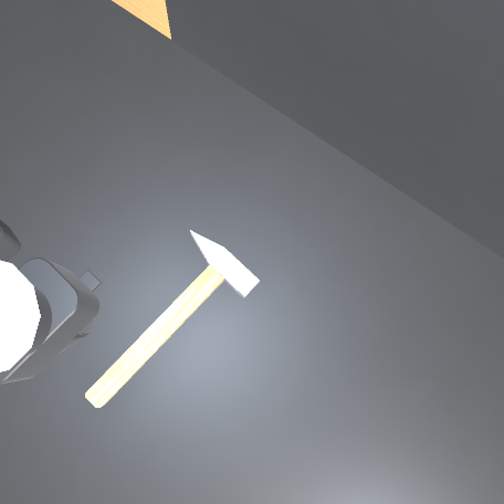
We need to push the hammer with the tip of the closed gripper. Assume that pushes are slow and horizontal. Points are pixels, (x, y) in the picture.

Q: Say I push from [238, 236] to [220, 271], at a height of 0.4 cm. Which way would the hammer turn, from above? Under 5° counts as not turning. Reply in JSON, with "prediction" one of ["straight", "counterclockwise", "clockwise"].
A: {"prediction": "straight"}
